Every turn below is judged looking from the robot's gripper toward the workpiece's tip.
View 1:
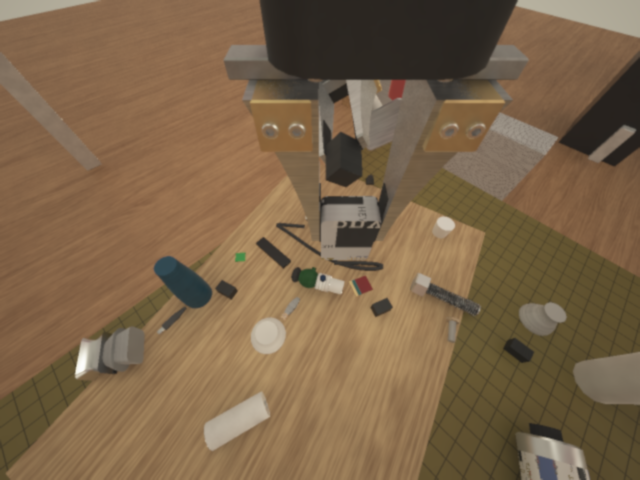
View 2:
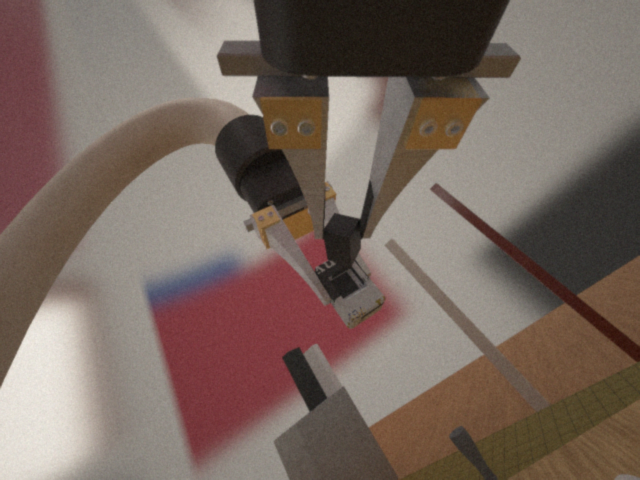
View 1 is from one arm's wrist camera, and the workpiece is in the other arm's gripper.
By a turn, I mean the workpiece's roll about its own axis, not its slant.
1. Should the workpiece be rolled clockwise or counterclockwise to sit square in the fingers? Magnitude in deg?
28 degrees counterclockwise
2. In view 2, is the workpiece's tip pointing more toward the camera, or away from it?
Away
